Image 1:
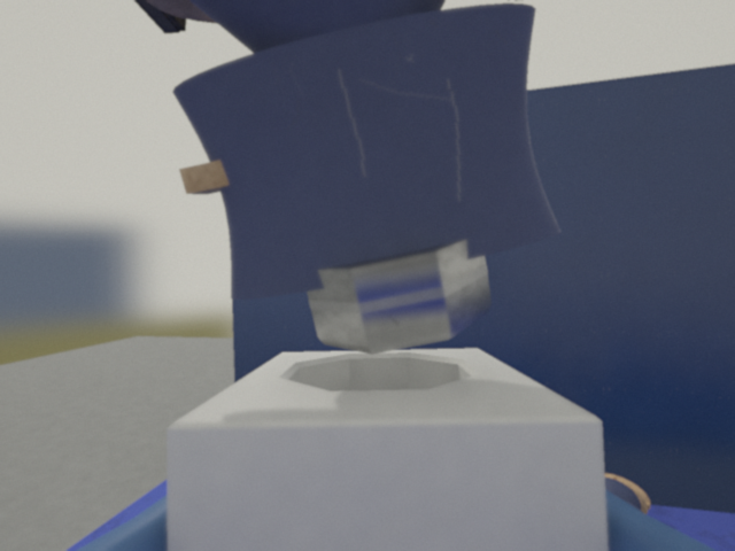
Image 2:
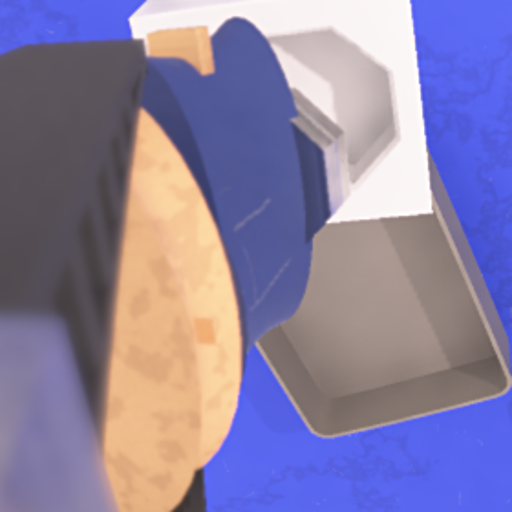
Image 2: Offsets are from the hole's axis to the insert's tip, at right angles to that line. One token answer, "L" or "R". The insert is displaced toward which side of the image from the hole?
L
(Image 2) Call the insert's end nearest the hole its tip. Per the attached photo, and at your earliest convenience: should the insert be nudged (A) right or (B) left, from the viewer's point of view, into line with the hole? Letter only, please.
A
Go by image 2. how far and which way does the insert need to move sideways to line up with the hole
3.5 mm right
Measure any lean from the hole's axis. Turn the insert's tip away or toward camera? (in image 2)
toward
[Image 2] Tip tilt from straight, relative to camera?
4° away from the camera.
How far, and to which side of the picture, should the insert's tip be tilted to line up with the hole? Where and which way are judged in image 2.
16° to the left
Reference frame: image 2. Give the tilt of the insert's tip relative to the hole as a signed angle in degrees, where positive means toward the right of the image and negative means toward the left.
+16°
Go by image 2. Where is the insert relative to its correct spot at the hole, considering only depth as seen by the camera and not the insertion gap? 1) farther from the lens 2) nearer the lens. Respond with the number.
1
